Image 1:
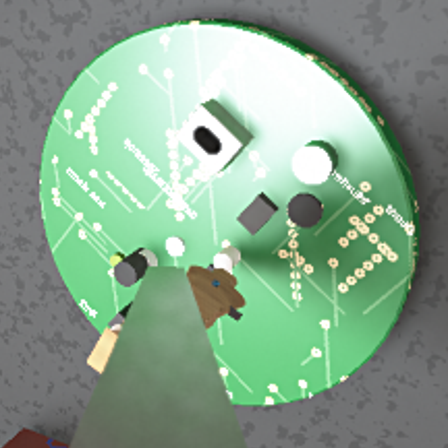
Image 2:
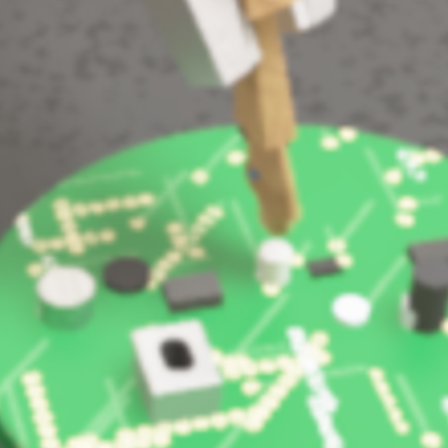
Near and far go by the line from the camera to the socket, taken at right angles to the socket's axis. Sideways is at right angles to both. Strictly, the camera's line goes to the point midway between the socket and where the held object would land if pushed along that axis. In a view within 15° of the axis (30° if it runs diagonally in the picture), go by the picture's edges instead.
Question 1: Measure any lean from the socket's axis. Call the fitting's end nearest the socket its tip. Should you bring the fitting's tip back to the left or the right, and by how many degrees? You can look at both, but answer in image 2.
The left, 8°
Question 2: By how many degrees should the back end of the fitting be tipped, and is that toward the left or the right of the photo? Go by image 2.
8°, toward the right.
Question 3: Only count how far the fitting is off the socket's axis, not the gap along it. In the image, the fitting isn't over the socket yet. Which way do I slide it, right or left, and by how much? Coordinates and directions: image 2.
Left, 12.2 mm
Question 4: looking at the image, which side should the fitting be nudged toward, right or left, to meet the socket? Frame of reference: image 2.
left
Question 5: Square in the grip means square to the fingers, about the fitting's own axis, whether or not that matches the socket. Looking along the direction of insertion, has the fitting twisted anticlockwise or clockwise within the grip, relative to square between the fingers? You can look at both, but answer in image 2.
clockwise
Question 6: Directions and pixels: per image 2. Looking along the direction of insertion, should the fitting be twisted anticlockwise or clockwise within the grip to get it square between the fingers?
anticlockwise
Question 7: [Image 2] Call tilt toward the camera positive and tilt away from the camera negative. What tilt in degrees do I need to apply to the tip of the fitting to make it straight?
+2°
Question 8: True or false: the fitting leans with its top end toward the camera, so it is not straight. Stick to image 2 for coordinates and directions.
True
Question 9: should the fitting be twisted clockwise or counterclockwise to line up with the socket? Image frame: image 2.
clockwise
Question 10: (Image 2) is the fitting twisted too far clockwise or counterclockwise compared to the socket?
counterclockwise
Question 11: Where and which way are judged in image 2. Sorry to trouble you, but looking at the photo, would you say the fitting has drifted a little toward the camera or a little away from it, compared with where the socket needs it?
away
